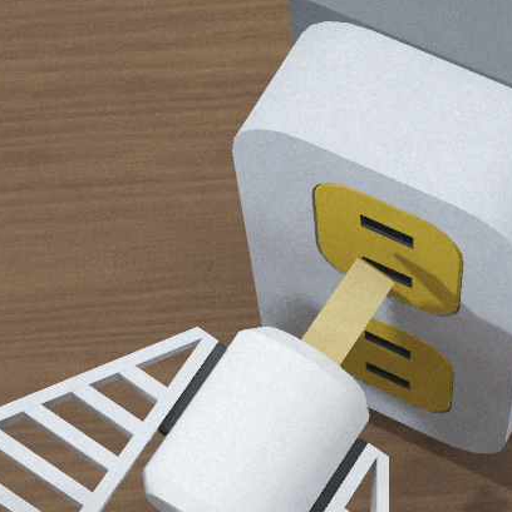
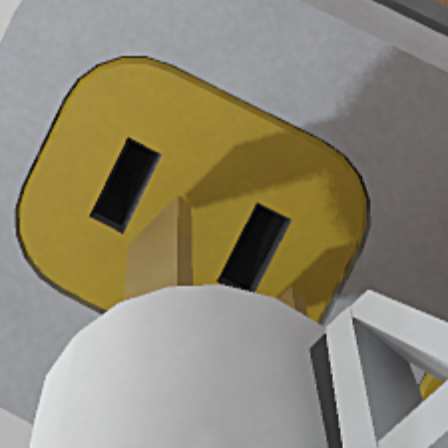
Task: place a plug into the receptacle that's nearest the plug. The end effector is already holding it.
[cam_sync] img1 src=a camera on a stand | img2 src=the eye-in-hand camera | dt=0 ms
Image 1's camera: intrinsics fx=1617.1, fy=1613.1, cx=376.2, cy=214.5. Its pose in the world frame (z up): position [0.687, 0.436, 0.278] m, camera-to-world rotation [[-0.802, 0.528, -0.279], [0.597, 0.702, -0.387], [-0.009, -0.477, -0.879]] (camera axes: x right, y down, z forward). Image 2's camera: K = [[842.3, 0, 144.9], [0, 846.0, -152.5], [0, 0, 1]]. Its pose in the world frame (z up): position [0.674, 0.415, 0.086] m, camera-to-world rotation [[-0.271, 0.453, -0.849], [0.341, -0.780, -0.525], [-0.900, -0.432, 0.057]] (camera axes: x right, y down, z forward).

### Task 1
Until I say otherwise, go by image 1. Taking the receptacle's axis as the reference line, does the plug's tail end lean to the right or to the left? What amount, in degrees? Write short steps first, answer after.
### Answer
Tip at [368, 278]
30 mm back along its center line: [252, 451]
If it were straight, that would be at [268, 455]
The difference has a component of 16.0 px to the left
At about 7.29 px/mm, that's 16.0 / 7.29 = 2.2 mm
Its tail end leans asin(2.2 / 30) = 4° that way, so its tip points to the right
So: 4 deg left

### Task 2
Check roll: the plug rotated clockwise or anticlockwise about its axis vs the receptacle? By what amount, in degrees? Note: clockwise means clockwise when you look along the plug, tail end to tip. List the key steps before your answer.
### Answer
Across its tip, its midline runs from [350, 266] to [387, 291]
Matched to the receptacle, that would run from [350, 268] to [387, 289]
So it's rolled about 16° clockwise
So: 16 deg clockwise

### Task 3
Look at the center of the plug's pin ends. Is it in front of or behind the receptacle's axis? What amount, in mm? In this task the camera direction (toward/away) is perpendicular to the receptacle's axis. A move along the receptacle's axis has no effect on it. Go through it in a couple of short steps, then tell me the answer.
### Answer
Image 1: tip at [368, 278], receptacle at [386, 252]
Image 2: tip at [216, 267], receptacle at [189, 218]
Let g be the gap along the axis, d the offset away from image 1's camera, and s the offset to the right in image 1
s ≈ -0.4 mm
In image 1 it looks 4.6 mm out along the axis: 0.91 g + 0.41 d = 4.6
In image 2 it looks 2.6 mm across the axis (right is positive): 0.83 d + 0.56 s = 2.6
Solving: g = 3.5 mm, d = 3.4 mm
So: 3.4 mm behind

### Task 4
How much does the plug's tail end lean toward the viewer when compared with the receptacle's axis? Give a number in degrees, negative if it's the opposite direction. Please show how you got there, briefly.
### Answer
If it were straight, the plug would be seen about 67° from end-on
It's seen about 74° from end-on
Its tail end leans 74 - 67 = 7° away from the viewer, so its tip points toward the viewer
So: -7
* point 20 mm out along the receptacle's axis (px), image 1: [321, 367]
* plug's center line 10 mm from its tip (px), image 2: [221, 360]
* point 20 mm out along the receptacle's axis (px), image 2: [177, 369]
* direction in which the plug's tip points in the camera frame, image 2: [0.04, -0.19, 0.98]
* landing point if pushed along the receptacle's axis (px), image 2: [216, 245]
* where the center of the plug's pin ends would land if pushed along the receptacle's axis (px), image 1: [380, 259]
